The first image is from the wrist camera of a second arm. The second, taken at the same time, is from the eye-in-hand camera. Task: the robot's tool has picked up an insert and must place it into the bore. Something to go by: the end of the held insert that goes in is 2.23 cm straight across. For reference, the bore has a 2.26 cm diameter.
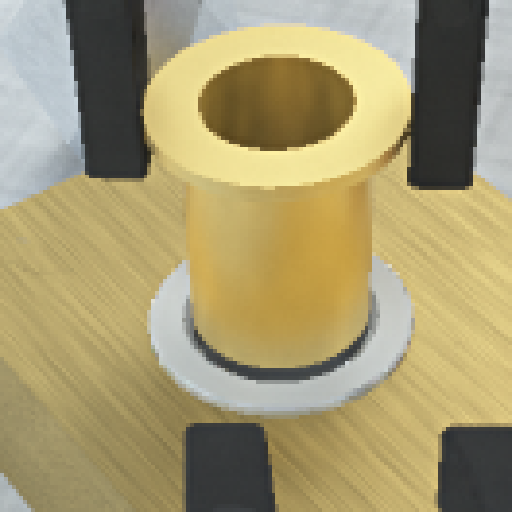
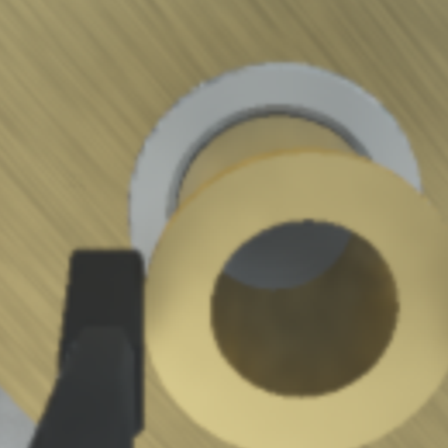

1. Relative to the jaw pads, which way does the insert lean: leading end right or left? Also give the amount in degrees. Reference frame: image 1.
0°

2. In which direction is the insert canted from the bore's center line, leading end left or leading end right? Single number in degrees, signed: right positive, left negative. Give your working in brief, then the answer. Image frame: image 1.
Leading end at (280, 306)
30 mm back along its center line: (276, 108)
If it were straight, that would be at (276, 107)
The difference has a component of 0.7 px right
At about 8.96 px/mm, that's 0.7 / 8.96 = 0.1 mm
Its rear end leans asin(0.1 / 30) = 0° that way
=> 0

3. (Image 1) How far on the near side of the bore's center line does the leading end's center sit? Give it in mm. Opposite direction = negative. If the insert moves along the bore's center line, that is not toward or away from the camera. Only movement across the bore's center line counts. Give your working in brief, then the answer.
Image 1: leading end at (280, 306), bore at (280, 313)
Image 2: leading end at (275, 214), bore at (274, 211)
Let g be the gap along the axis, d the offset away from image 1's camera, and s the offset to the right in image 1
s ≈ 0.0 mm
In image 1 it looks 0.9 mm out along the axis: 0.73 g + 0.68 d = 0.9
In image 2 it looks 0.3 mm out along the axis: 0.3 g + 0.93 d - 0.21 s = 0.3
Solving: g = 1.3 mm, d = -0.1 mm
=> 0.1
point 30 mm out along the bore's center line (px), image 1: (276, 117)
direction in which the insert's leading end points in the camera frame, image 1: [0.07, 0.67, 0.74]
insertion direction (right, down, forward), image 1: [0.07, 0.67, 0.74]
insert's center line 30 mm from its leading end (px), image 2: (303, 307)
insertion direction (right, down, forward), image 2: [0.01, -0.34, 0.94]
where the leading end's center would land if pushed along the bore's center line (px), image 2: (274, 211)
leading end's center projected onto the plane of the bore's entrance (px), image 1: (280, 313)
